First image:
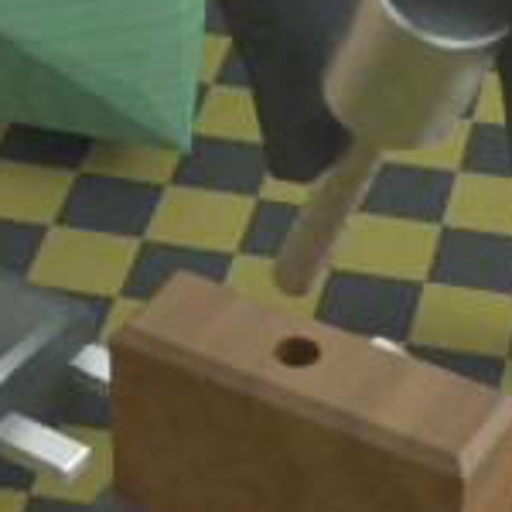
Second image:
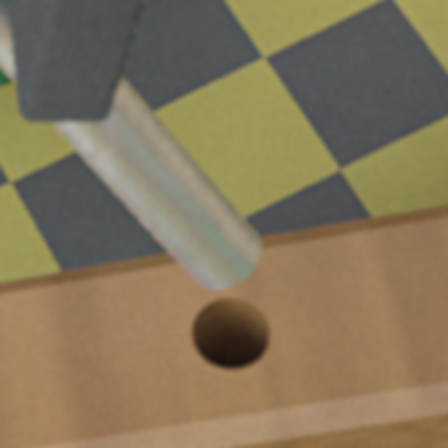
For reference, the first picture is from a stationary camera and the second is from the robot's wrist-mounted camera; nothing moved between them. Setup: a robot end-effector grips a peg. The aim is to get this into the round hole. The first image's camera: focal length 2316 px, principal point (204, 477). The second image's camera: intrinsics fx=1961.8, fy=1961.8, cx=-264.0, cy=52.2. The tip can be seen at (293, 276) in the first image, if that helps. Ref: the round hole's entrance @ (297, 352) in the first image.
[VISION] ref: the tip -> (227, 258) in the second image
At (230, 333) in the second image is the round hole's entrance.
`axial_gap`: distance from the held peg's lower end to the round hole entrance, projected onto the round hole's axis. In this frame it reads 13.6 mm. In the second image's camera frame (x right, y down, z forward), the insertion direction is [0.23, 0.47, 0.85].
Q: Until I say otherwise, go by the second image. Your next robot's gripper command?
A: Swing the peg's upper end 26 deg right and 15 deg closer to the camera, pivoting on its tip. Move the peg 1.2 mm closer to the camera. Then push it straight in.
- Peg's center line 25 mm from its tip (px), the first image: (337, 191)
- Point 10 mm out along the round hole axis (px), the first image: (299, 293)
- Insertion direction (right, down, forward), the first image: [0.00, 0.73, 0.68]
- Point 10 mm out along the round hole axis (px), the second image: (228, 289)
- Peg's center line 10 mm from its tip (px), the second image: (165, 188)
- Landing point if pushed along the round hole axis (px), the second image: (230, 320)
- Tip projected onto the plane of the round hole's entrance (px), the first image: (291, 356)

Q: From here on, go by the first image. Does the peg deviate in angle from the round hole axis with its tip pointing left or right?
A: Left

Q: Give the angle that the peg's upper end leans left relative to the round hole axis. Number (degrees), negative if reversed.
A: -12

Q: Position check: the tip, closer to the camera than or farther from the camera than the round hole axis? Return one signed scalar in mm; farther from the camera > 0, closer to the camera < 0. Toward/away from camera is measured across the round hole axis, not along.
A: -0.9
